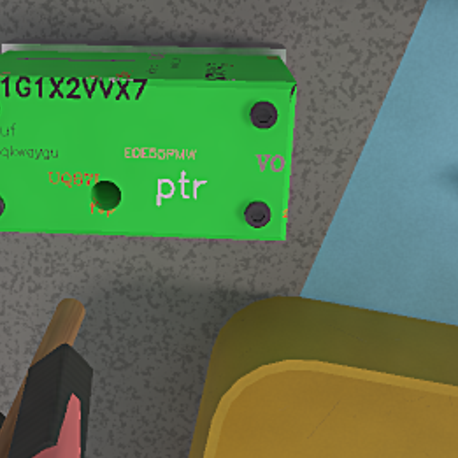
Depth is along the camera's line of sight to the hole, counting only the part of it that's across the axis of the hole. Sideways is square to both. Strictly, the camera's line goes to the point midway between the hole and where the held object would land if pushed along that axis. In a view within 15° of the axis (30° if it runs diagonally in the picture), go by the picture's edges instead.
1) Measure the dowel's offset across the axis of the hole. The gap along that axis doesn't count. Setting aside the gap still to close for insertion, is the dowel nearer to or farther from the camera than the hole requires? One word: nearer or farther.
farther

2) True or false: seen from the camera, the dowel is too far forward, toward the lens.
False

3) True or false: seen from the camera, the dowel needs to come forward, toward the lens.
True

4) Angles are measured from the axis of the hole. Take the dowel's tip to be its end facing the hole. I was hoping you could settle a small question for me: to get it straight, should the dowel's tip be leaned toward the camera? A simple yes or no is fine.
No

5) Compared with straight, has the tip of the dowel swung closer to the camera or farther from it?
closer
